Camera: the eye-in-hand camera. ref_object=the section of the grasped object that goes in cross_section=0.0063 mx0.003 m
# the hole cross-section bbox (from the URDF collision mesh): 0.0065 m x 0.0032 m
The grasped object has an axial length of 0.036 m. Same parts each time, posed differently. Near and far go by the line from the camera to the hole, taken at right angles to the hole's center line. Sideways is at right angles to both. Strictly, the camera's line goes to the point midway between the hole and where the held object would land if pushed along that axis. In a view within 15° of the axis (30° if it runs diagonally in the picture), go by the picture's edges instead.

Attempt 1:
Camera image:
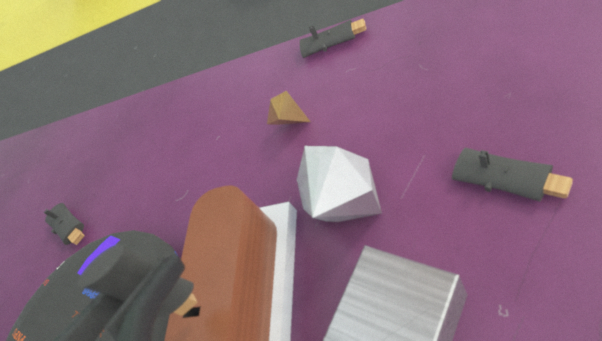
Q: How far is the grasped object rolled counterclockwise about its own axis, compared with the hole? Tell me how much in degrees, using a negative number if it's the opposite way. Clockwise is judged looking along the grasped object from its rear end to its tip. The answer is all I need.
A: +36
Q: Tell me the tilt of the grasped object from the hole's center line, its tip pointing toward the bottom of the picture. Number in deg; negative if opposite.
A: -1

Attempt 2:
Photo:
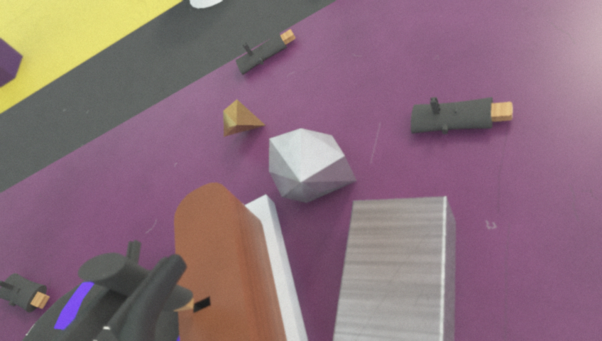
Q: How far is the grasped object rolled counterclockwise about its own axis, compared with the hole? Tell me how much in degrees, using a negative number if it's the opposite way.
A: -13
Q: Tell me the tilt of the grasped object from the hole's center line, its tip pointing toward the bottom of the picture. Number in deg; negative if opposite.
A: -1

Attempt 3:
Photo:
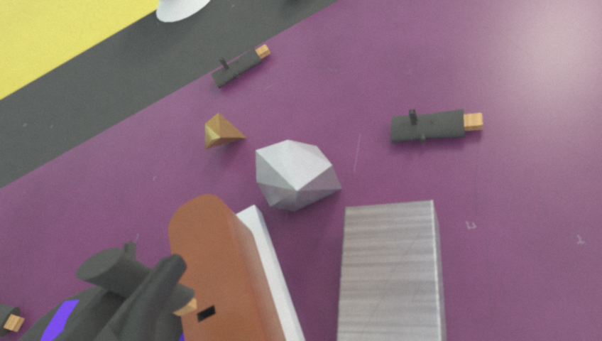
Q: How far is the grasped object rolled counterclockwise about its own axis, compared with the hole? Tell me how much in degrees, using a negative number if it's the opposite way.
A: -8
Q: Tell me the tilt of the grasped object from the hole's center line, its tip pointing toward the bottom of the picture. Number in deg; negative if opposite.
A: -2

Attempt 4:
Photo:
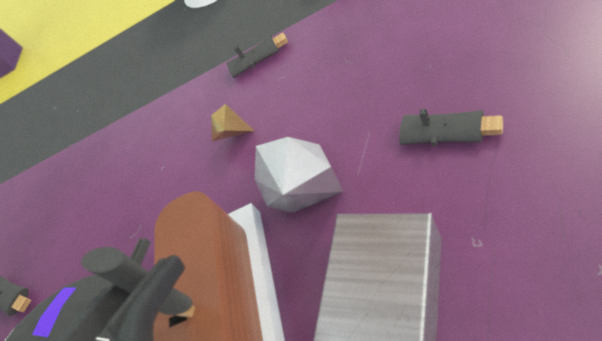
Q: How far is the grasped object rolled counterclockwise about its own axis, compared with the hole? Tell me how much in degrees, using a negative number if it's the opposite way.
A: -26
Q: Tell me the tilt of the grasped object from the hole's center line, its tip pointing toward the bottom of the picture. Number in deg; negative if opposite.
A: +3

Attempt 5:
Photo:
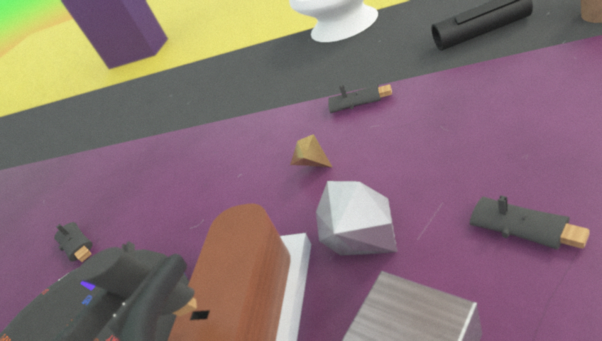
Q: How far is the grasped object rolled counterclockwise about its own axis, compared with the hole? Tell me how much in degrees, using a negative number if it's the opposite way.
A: +18
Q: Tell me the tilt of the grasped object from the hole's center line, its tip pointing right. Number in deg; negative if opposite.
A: +13

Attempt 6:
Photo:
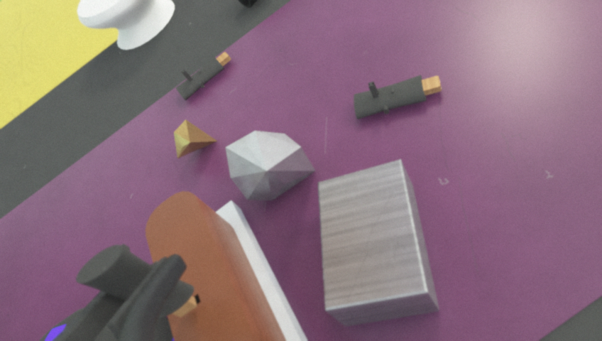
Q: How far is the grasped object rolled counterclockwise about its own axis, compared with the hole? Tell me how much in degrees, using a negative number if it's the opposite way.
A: -3
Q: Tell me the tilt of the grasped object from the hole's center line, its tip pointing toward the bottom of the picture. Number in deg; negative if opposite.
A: 0

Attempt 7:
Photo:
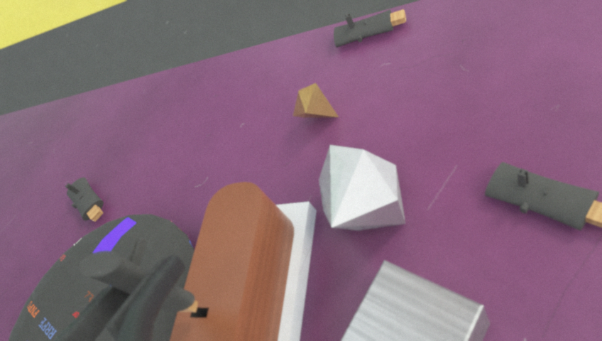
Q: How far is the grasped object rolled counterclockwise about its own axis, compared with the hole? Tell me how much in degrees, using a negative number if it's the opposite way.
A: 0
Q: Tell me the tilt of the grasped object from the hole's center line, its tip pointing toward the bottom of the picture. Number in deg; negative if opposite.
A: 0

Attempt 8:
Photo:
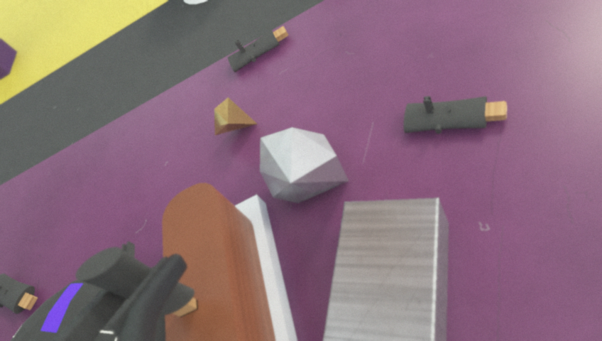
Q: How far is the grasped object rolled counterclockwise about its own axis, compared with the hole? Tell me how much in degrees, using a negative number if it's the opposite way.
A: 0
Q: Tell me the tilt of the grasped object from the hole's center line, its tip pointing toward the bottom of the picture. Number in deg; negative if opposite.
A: 0
